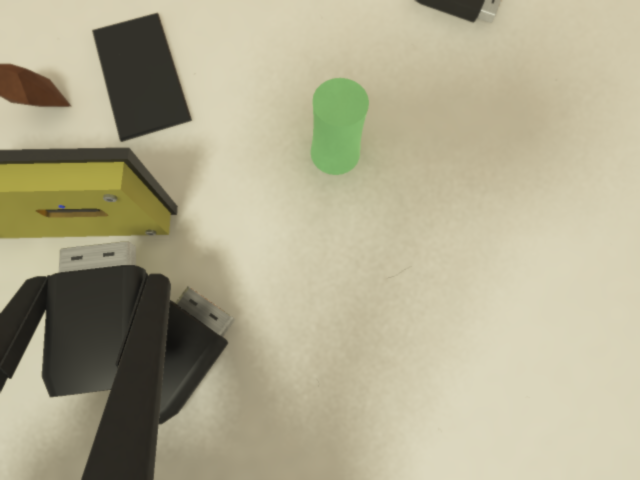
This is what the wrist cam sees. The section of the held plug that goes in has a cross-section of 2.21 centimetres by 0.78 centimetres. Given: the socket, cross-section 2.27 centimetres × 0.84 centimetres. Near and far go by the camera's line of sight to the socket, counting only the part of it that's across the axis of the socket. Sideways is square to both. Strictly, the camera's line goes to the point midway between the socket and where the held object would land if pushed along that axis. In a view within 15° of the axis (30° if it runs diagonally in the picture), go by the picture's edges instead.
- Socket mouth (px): (72, 213)
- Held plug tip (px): (98, 247)
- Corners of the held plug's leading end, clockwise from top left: (57, 248), (128, 240), (137, 247), (70, 254)
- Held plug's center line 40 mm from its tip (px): (94, 376)
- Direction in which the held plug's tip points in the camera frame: [-0.13, -0.94, 0.31]
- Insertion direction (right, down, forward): [-0.03, -0.95, 0.31]
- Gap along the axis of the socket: 15.0 mm
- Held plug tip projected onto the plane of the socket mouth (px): (104, 204)
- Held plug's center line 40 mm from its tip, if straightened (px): (81, 377)

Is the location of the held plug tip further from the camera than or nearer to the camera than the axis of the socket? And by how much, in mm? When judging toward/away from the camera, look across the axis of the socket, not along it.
Nearer, 13.5 mm

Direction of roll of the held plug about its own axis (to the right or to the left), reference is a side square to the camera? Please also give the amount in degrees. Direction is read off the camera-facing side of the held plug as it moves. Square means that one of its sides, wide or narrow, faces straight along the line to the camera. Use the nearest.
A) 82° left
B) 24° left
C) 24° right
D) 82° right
B

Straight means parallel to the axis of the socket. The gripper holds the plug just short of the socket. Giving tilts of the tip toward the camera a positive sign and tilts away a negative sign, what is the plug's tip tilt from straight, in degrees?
-3°

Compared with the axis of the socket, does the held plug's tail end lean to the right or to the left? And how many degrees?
Right, 5°

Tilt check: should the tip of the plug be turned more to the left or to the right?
right
